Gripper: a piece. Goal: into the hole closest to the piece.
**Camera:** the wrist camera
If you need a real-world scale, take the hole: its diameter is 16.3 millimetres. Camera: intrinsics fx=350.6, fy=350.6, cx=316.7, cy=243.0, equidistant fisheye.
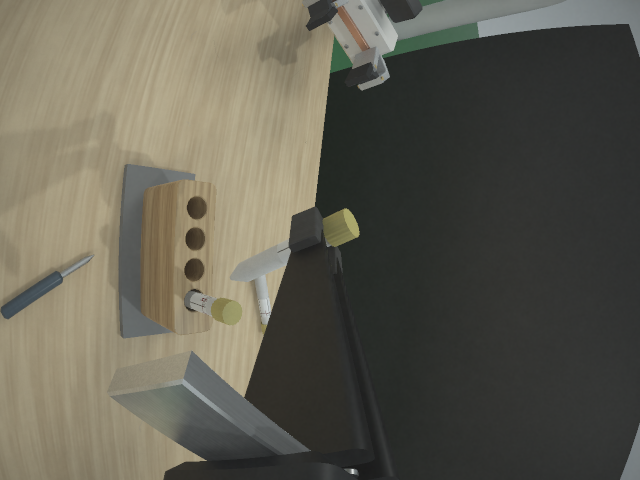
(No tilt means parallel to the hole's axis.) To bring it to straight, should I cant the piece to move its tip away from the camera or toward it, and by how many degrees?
Tip away from the camera, 7°
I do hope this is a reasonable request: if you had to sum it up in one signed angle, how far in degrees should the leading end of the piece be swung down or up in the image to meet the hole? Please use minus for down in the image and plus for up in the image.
+26°
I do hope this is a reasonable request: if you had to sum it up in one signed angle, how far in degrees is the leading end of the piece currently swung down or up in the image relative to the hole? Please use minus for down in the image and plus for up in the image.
-26°
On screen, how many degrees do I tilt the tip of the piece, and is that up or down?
26°, up
